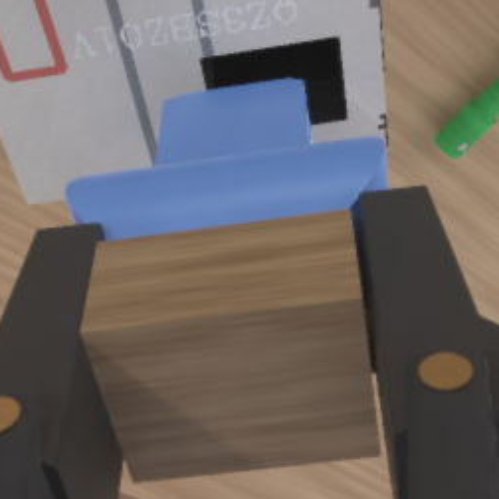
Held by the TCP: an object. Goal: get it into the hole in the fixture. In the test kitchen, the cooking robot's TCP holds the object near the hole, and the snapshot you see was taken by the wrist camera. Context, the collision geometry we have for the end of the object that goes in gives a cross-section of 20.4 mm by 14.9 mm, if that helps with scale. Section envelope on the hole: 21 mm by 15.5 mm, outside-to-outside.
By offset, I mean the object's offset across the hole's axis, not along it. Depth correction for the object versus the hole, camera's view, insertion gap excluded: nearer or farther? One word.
nearer
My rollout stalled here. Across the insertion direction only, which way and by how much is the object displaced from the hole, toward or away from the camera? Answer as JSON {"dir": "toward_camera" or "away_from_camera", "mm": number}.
{"dir": "away_from_camera", "mm": 1.6}
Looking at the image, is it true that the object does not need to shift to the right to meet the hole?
No
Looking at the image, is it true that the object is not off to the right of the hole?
Yes
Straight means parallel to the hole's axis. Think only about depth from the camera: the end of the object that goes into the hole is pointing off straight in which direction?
Away from the camera
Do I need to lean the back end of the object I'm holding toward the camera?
No.
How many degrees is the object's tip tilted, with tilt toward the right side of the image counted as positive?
2.4°
